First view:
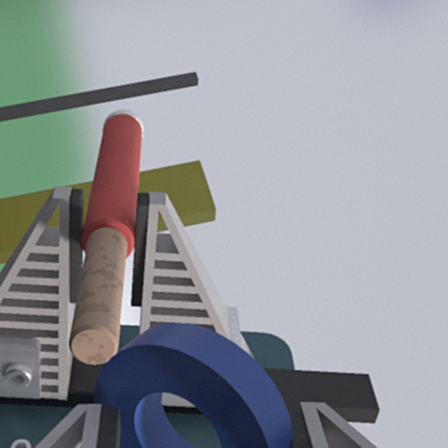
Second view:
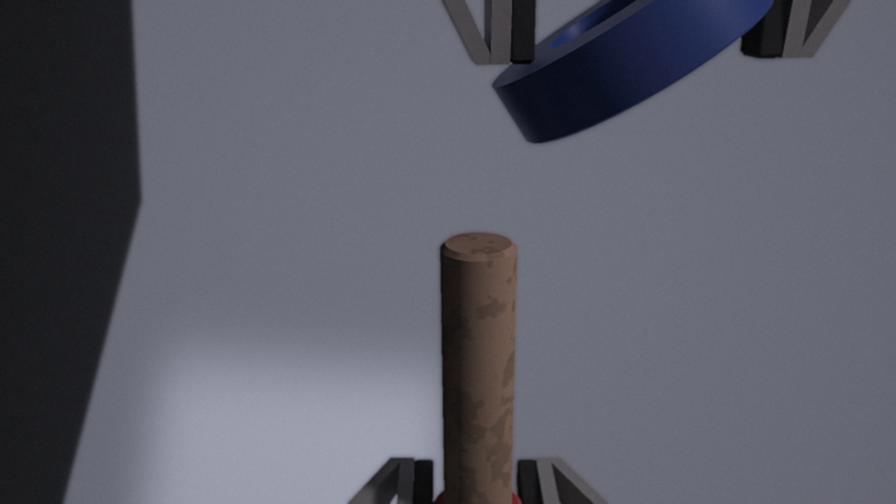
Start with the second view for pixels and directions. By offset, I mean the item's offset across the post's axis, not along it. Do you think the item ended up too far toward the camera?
No

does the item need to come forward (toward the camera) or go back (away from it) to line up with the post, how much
forward, 6 mm

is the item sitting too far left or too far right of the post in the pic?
too far right

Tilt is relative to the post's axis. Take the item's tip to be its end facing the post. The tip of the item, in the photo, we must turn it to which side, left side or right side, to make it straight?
left

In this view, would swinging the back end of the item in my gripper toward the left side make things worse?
Yes

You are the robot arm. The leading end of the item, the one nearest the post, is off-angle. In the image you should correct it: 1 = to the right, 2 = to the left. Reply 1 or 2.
2
